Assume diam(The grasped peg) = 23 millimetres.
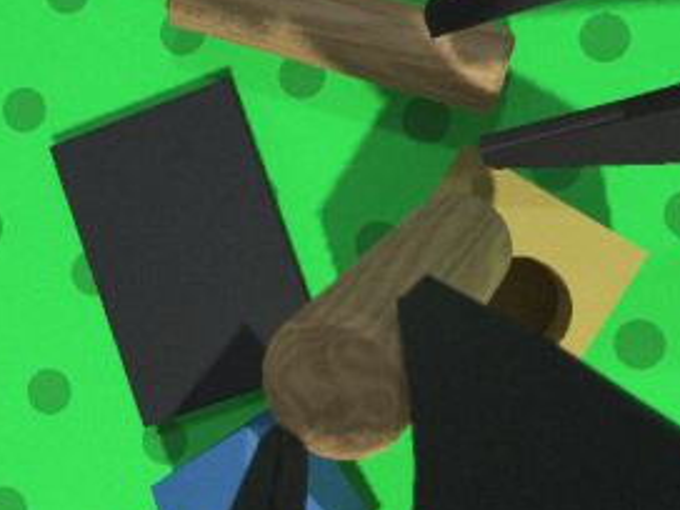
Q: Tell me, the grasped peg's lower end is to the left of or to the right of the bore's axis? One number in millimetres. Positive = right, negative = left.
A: -12.9

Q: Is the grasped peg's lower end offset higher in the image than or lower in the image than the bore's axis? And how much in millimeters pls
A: 14.4 mm higher

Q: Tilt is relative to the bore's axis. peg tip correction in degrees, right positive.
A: -11

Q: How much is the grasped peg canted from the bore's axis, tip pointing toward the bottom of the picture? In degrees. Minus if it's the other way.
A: -13

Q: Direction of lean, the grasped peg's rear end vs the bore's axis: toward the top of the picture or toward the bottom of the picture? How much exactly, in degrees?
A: 13° down

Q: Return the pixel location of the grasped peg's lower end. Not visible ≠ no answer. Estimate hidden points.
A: (458, 243)

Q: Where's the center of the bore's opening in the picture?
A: (518, 308)

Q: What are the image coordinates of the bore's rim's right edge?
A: (572, 308)

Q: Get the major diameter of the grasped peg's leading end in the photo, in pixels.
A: 91

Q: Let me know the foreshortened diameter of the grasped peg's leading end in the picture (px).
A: 85

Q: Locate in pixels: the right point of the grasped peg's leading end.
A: (504, 245)

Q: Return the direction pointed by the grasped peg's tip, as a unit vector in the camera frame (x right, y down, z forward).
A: [0.36, -0.19, 0.91]

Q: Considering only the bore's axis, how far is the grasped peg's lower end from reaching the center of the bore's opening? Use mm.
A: Hard to tell when looking along the axis: roughly 13 to 42 mm. A look from the side would help.

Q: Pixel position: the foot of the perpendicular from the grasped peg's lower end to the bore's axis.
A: (521, 312)

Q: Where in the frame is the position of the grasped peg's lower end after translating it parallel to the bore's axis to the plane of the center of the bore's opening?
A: (459, 243)
